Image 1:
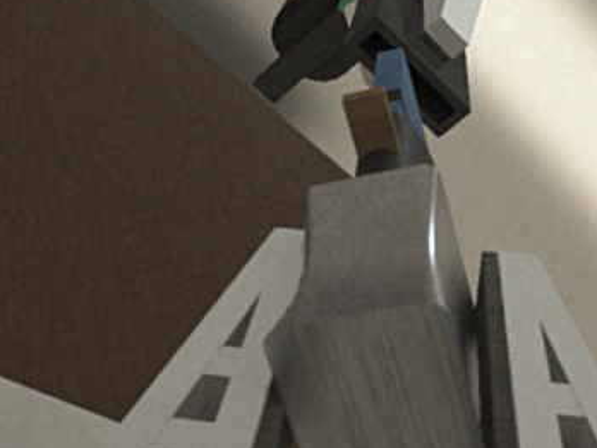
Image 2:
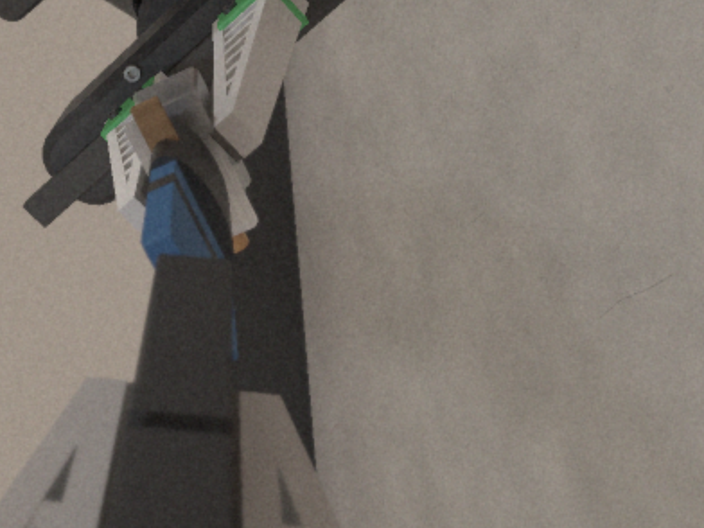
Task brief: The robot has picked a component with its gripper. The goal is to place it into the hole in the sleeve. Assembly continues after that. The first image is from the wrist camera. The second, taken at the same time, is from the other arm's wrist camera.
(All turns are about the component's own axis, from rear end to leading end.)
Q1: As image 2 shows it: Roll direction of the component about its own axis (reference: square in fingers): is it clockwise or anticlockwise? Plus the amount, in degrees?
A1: clockwise, 18 degrees
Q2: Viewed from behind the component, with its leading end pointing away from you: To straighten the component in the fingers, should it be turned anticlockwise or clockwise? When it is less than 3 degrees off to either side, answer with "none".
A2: clockwise
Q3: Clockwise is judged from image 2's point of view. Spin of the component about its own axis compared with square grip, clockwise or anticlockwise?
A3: clockwise
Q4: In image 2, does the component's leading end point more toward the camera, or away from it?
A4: toward
